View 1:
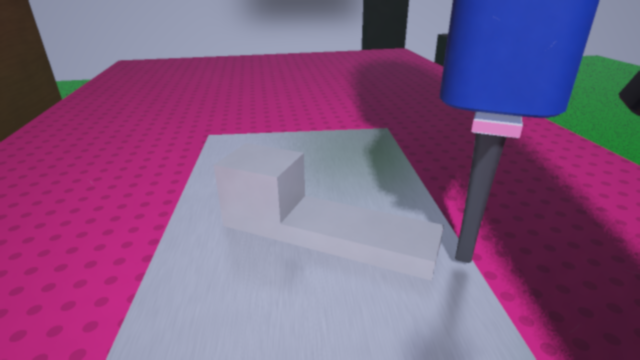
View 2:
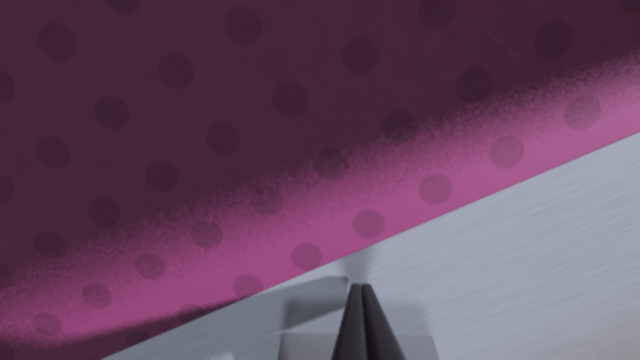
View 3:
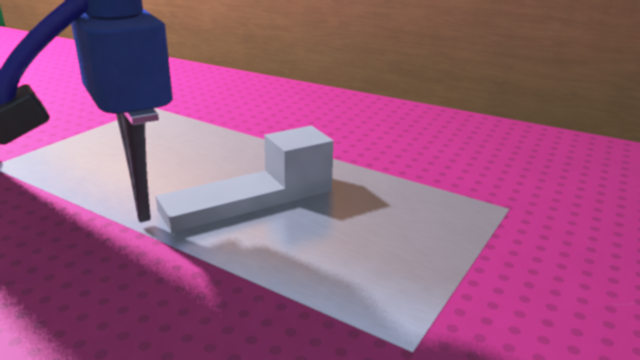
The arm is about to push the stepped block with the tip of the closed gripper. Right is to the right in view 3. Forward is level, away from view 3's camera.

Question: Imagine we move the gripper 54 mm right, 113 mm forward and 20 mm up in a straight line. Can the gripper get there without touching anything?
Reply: No
